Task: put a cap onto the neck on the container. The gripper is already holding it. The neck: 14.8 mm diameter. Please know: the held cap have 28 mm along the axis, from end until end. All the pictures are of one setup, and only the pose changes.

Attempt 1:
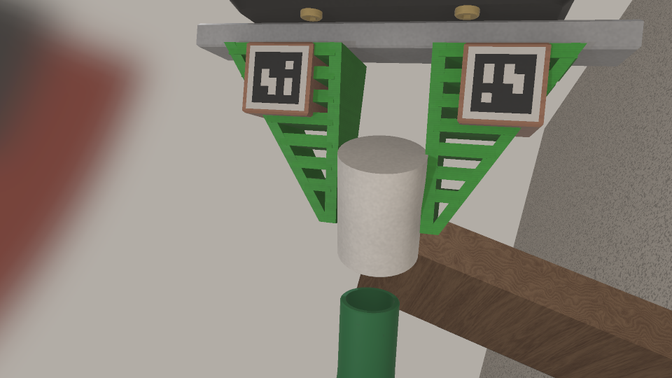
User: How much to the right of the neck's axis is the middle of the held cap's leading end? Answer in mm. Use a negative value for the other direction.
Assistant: 1
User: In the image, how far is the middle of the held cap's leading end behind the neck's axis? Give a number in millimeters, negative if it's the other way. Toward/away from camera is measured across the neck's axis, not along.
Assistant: 5
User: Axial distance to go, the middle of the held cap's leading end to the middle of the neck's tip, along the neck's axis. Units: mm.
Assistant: 11 mm

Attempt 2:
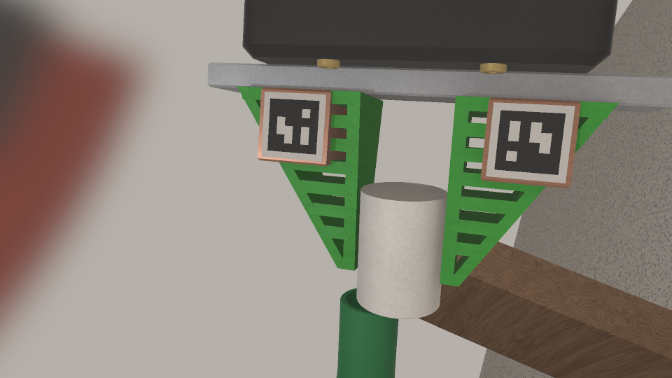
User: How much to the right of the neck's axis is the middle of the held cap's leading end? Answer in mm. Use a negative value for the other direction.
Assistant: 7
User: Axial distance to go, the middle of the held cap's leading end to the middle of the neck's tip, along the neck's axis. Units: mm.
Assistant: 0 mm

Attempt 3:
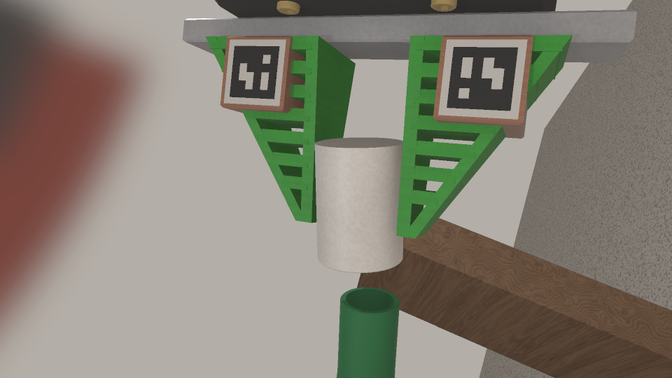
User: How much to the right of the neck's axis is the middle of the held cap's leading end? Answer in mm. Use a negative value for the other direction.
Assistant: -3
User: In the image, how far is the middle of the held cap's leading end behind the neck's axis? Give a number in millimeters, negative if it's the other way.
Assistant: -2
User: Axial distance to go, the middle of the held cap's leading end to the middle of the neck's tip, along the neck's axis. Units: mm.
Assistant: 12 mm

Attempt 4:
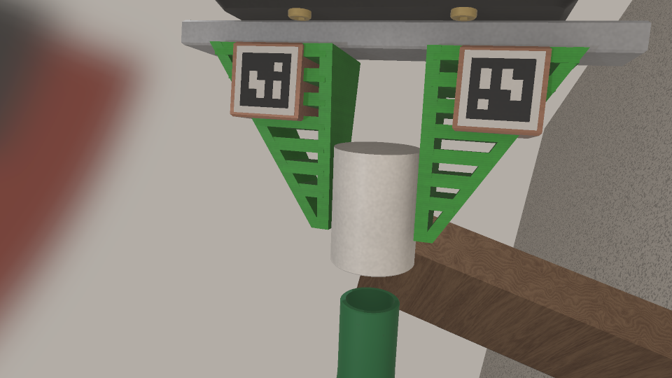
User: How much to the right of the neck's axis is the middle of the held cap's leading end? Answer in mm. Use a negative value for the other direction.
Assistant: 0
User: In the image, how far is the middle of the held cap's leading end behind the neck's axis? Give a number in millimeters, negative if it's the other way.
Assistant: 0
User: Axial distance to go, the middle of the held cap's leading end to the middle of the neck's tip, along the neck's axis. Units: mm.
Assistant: 10 mm

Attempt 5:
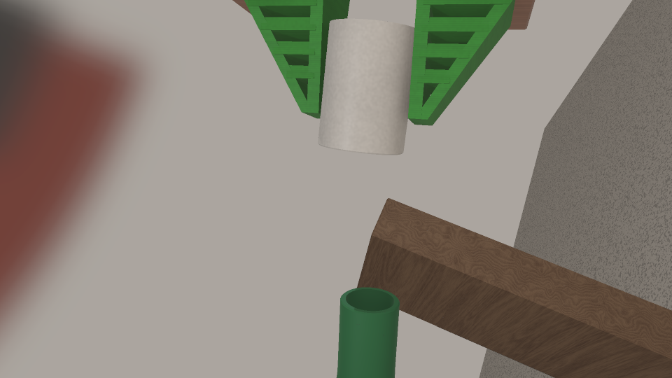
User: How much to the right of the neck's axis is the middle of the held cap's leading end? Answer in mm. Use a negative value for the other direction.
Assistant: -4
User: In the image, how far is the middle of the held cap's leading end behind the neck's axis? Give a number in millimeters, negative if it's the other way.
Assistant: 3
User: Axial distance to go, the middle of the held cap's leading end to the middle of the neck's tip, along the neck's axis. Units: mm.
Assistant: 37 mm

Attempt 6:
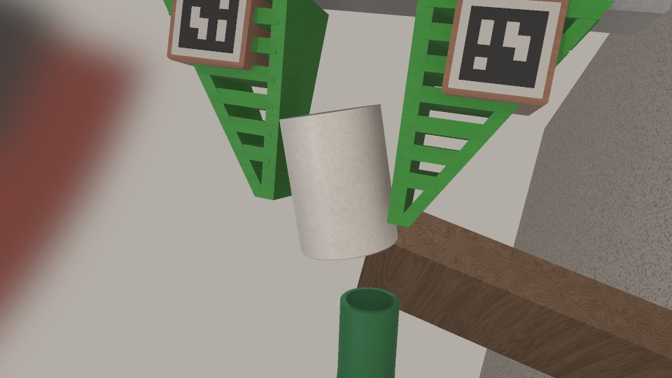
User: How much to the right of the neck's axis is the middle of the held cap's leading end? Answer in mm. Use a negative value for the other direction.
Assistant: -5
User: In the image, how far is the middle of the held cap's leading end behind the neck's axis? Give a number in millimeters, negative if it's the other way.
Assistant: -15
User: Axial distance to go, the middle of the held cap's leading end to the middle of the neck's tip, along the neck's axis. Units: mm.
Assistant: 20 mm

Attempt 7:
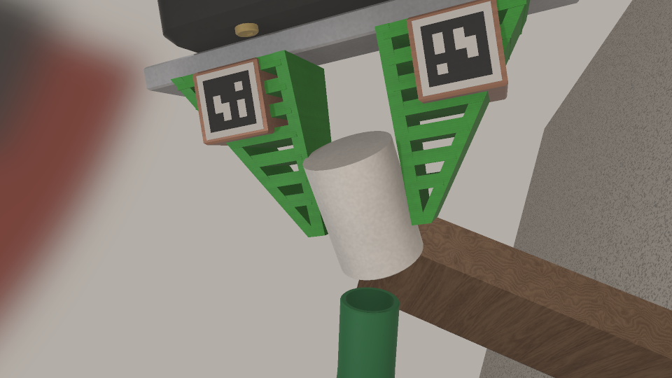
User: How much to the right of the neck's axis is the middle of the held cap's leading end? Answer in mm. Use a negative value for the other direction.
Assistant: 2
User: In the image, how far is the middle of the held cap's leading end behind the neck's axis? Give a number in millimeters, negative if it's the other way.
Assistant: -2
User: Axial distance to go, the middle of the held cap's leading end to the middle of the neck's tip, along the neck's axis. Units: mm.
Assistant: 13 mm

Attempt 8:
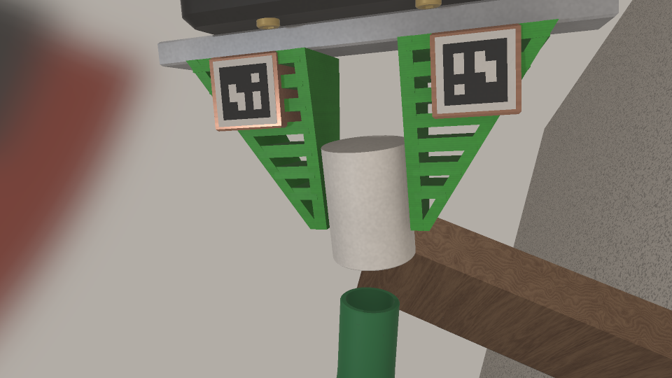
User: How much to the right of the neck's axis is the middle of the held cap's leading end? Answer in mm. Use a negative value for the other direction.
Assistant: 0
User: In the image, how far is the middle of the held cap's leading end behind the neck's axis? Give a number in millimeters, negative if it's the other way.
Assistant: 2
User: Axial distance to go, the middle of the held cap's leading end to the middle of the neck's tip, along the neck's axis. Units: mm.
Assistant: 11 mm
